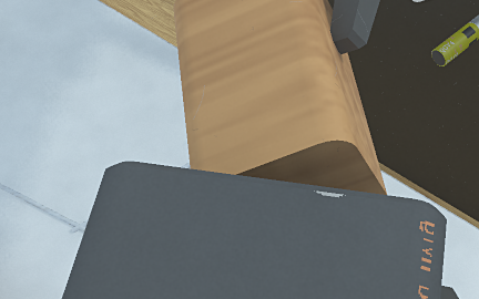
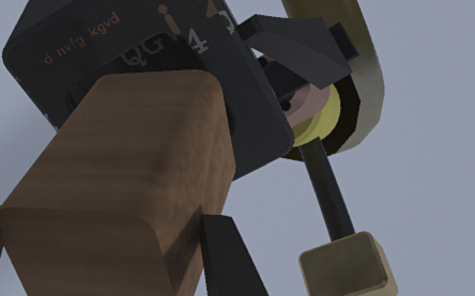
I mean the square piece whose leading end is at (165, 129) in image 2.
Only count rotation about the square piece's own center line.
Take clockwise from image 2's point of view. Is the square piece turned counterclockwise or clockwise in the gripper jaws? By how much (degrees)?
Counterclockwise, 18°
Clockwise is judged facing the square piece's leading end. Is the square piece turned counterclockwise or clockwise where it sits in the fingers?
Clockwise
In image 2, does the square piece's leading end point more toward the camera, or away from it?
Away
